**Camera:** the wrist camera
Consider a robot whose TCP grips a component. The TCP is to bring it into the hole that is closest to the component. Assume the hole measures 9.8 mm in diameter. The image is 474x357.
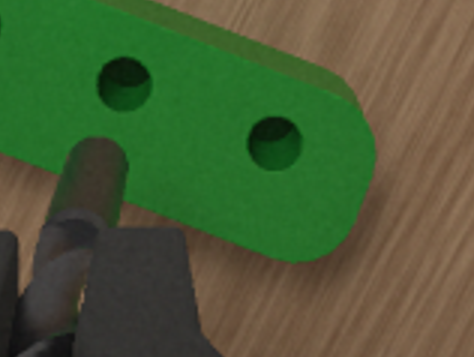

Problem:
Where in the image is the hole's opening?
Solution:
x=123, y=85
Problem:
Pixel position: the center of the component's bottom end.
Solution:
x=97, y=166
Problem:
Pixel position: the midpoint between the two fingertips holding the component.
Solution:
x=57, y=317
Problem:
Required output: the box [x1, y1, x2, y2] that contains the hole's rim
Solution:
[96, 58, 151, 113]
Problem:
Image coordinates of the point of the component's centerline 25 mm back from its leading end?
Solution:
x=81, y=222
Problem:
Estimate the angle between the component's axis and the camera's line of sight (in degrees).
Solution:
17
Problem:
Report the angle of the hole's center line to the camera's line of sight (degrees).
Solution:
14
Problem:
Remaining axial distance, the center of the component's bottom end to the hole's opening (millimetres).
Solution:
Hard to tell from nearly end-on: about 17 to 44 mm. A look from the side would help.
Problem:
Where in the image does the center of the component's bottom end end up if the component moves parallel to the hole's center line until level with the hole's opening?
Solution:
x=115, y=99
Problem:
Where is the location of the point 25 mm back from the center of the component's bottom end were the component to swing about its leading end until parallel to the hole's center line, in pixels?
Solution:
x=81, y=222
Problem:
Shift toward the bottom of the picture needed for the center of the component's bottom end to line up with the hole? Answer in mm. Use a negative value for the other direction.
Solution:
-2
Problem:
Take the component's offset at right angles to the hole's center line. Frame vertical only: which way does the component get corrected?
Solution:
Toward the top
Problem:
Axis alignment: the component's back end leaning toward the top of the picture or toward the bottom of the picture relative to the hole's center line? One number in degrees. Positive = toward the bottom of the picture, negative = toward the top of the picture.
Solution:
0
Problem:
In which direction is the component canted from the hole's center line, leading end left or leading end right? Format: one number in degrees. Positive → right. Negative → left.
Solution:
0
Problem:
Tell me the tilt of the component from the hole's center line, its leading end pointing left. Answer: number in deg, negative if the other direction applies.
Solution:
0
